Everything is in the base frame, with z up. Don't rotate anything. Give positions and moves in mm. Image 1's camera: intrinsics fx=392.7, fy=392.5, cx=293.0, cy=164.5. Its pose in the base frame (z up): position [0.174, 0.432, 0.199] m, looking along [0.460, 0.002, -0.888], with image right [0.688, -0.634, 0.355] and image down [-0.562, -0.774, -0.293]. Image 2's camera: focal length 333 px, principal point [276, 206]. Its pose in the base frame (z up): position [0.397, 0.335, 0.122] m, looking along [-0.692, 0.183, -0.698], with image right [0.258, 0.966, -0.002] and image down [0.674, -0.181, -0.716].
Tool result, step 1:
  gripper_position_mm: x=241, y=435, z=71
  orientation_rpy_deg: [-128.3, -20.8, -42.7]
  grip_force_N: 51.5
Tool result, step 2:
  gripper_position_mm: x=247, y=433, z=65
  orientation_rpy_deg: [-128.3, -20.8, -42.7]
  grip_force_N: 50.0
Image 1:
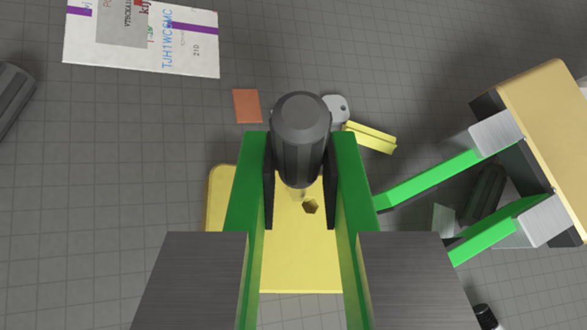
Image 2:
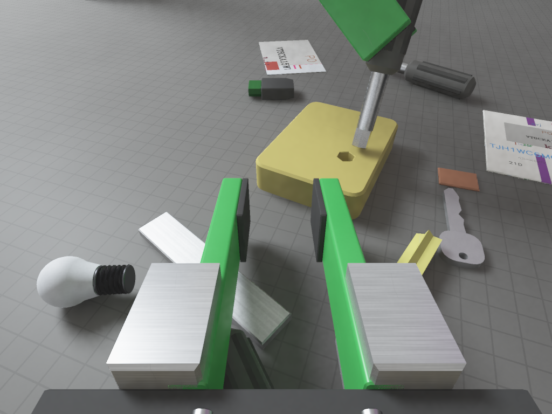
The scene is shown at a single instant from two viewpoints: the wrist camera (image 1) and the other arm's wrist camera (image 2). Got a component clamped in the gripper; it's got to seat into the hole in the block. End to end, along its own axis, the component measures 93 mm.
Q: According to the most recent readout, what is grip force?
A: 50.0 N
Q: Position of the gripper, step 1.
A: x=241, y=435, z=71
